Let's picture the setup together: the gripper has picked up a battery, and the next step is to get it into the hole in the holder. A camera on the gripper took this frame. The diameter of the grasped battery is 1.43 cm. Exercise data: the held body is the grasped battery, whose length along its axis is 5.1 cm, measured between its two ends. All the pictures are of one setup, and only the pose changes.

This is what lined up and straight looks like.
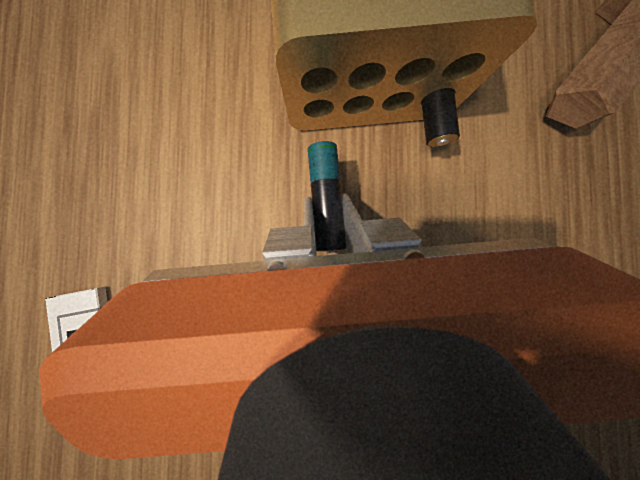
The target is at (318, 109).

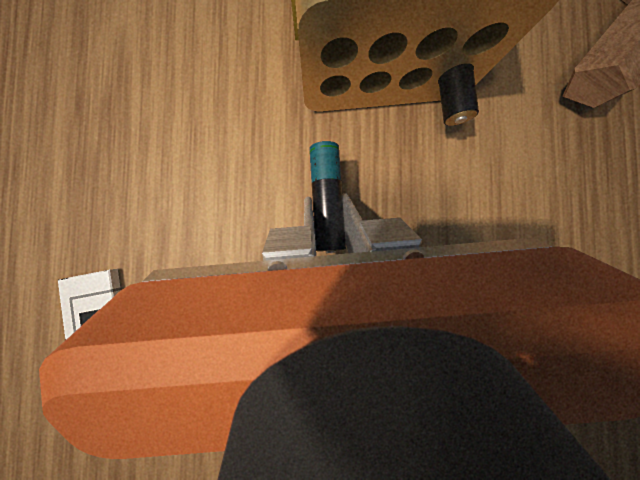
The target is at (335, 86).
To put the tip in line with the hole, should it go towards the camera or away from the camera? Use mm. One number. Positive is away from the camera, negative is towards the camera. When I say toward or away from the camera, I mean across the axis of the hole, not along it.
-0.7
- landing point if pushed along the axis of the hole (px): (318, 90)

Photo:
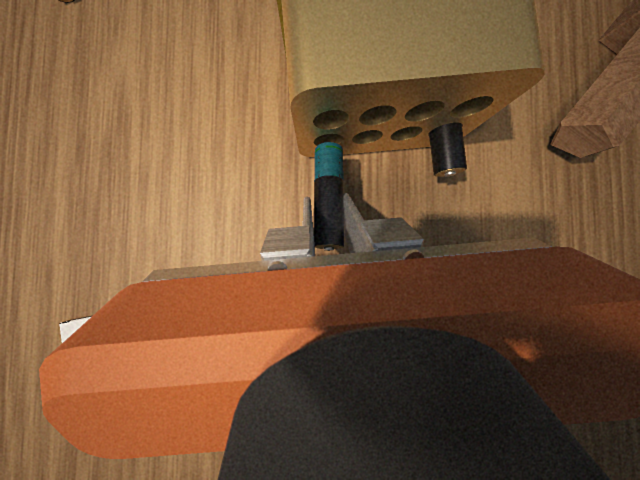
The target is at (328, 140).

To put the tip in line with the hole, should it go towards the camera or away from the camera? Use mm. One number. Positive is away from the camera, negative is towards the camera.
-2.5

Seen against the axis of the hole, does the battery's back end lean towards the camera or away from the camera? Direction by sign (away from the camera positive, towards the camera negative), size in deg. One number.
-10
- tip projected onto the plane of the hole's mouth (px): (328, 143)

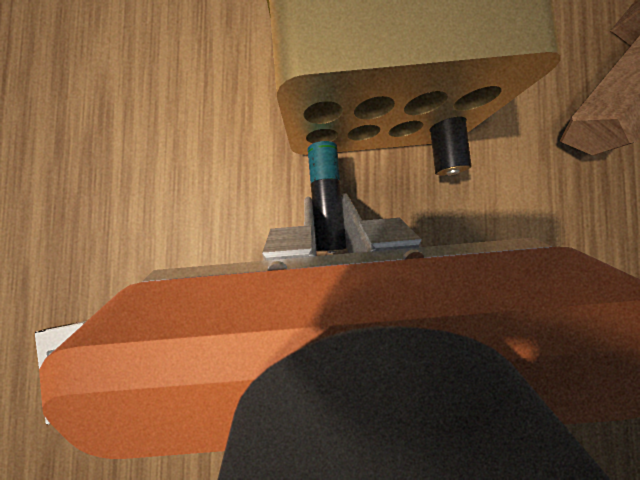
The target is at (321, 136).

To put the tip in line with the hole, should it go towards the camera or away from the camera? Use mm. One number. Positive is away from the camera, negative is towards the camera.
-5.1

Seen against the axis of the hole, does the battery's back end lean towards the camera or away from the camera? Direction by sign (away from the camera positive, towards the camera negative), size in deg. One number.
0
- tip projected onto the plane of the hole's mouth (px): (321, 141)

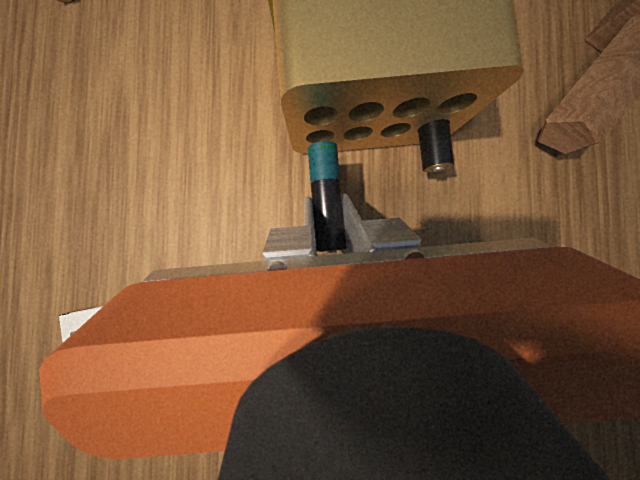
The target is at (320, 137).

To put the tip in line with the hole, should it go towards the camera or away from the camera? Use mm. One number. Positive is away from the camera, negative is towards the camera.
6.9

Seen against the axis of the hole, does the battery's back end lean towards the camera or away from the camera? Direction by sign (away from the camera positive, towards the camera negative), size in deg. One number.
1
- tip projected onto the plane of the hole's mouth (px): (320, 130)

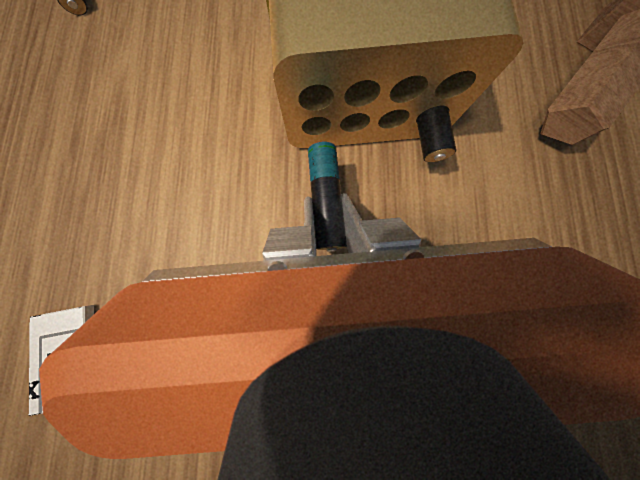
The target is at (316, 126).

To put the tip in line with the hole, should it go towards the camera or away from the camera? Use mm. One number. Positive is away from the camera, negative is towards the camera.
-1.6

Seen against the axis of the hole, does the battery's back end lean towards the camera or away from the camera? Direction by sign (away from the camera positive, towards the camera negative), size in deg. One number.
0
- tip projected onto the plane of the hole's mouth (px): (319, 128)

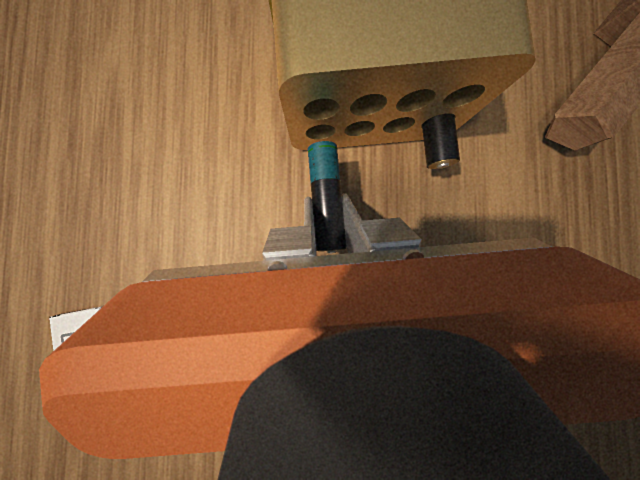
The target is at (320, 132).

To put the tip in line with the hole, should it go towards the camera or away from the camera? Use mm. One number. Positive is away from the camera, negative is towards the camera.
1.9

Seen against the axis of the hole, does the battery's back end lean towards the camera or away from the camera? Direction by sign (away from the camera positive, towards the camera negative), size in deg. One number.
0
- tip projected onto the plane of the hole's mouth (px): (320, 130)

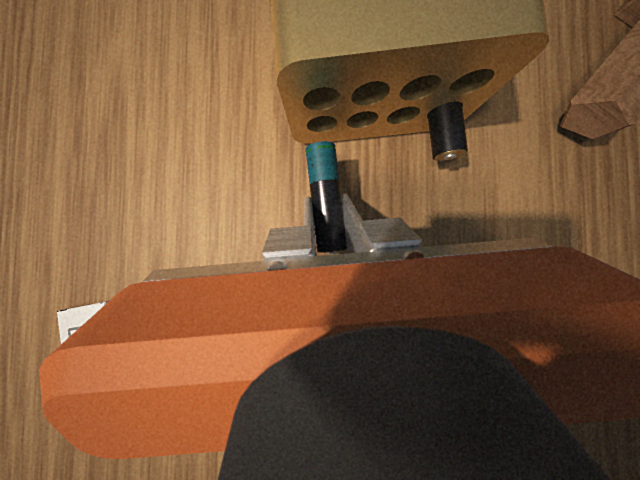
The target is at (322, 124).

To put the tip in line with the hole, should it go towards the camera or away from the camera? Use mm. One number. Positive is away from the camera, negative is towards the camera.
0.8

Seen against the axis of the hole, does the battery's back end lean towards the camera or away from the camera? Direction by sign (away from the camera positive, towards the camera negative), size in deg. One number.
3
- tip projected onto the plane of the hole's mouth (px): (318, 124)
